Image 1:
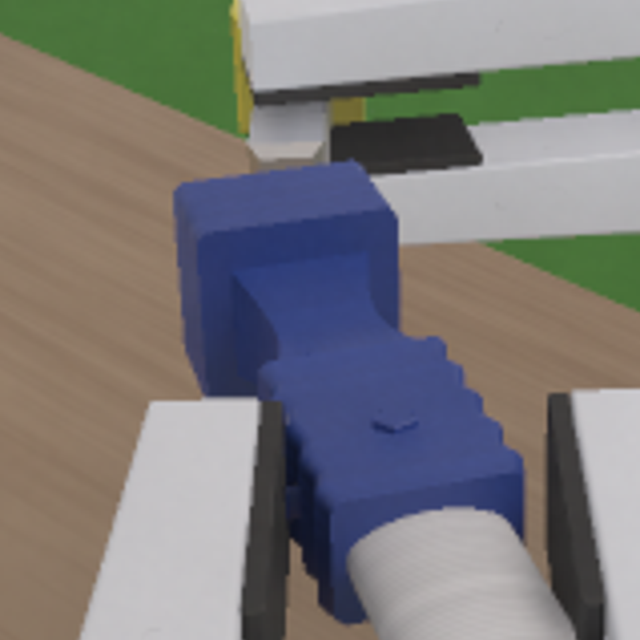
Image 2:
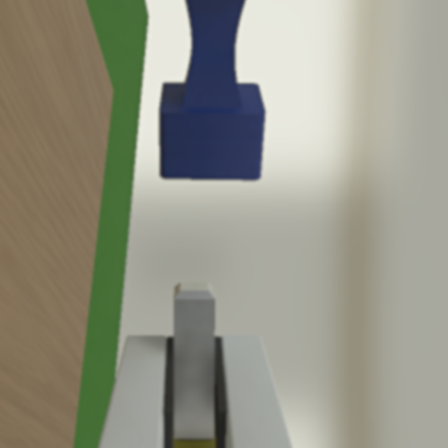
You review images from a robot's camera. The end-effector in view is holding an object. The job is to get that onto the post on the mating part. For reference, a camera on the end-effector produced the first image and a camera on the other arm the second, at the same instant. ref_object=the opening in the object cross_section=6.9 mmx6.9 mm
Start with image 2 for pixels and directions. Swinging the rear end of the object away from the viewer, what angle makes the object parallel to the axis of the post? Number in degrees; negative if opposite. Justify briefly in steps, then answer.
If it were straight, the object would be seen about 83° from end-on
It's seen about 68° from end-on
Its rear end leans 83 - 68 = 15° toward the viewer, so its leading end points away from the viewer
Final answer: 15
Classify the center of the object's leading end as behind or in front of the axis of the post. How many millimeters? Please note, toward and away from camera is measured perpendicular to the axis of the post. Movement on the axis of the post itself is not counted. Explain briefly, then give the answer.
Image 2: leading end at x=209, y=161, post at x=194, y=286
Image 1: leading end at x=272, y=259, post at x=287, y=182
Let g be the gap along the axis, d the offset away from image 2's camera, and s the offset to the right in image 2
s ≈ 2.3 mm
In image 2 it looks 19.3 mm out along the axis: 0.96 g + 0.29 d = 19.3
In image 1 it looks -0.5 mm across the axis (right is positive): -0.99 d - 0.13 s = -0.5
Solving: g = 20.0 mm, d = 0.2 mm
Final answer: behind, 0.2 mm
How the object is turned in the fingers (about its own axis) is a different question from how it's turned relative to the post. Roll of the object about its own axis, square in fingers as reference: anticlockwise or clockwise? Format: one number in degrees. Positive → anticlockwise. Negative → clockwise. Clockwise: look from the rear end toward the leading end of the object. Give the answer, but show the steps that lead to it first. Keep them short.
Across its leading end, its midline runs from x=160, y=160 to x=258, y=162
Square in the fingers, that would run from x=160, y=160 to x=258, y=162
So it's rolled about 0°
Final answer: 0
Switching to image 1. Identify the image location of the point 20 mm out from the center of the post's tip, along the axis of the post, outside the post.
x=276, y=284
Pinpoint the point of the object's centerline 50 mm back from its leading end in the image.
x=470, y=623
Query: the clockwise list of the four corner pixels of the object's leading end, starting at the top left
x=170, y=182, x=362, y=157, x=368, y=330, x=184, y=358
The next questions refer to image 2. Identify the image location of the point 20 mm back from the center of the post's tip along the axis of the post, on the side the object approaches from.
x=194, y=162
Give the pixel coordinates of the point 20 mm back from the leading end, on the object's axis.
x=213, y=24
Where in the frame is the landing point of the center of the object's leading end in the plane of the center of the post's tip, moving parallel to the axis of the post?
x=208, y=286
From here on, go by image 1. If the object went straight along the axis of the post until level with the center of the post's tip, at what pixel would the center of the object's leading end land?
x=283, y=158
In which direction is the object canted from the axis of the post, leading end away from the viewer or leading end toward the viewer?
away
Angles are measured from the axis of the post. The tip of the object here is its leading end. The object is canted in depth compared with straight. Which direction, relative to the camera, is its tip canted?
Away from the camera
